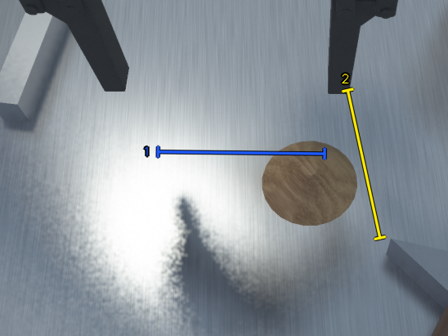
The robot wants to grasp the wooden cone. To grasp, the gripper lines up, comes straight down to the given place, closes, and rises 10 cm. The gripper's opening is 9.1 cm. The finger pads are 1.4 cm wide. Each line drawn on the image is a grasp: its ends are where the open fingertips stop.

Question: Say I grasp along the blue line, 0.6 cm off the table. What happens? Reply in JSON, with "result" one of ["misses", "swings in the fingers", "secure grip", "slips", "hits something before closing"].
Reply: {"result": "hits something before closing"}
